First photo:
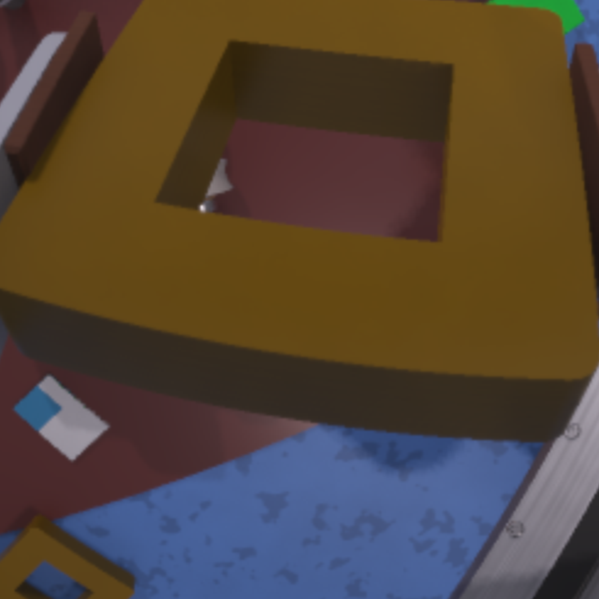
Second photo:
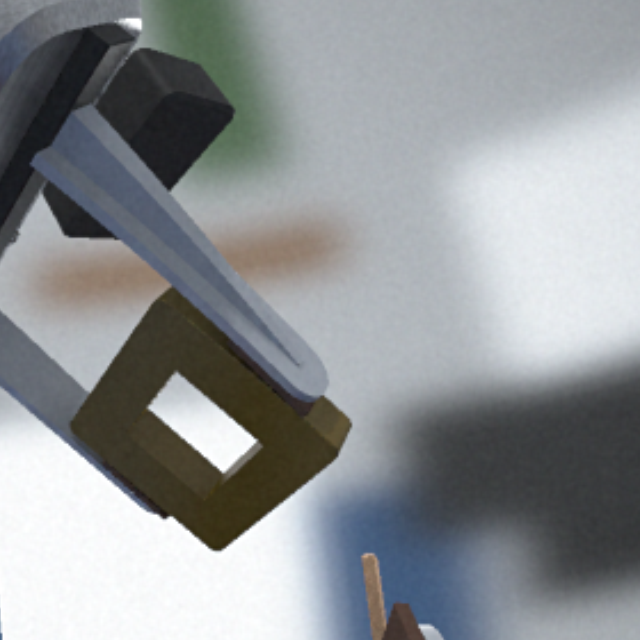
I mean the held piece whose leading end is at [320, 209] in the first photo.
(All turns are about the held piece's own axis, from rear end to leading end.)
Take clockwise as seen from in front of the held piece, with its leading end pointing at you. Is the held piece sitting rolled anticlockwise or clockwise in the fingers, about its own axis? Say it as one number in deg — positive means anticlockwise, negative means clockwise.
+5
